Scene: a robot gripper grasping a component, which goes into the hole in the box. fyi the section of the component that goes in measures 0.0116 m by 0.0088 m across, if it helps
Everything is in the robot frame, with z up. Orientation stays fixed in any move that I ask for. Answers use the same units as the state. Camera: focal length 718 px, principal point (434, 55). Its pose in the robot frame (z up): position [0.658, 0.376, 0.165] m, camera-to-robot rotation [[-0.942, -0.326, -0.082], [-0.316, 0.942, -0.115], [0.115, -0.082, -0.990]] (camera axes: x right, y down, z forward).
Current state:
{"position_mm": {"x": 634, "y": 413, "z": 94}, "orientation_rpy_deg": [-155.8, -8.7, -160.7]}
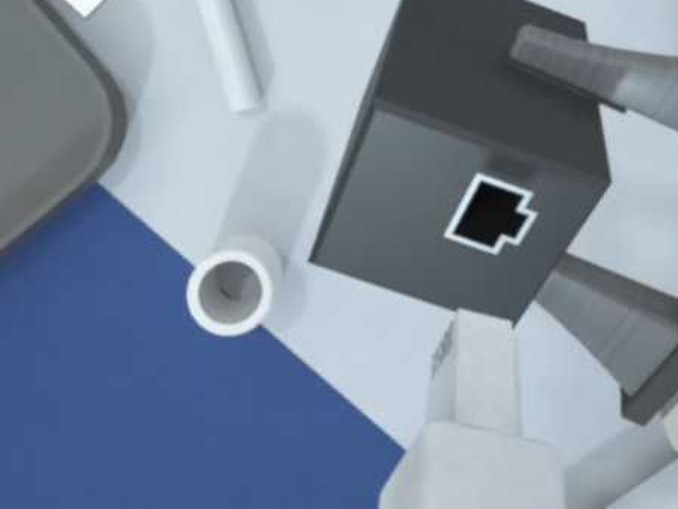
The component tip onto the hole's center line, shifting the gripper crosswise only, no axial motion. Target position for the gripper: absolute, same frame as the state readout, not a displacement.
{"x": 632, "y": 414, "z": 93}

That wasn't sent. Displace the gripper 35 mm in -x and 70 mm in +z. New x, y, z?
{"x": 599, "y": 413, "z": 164}
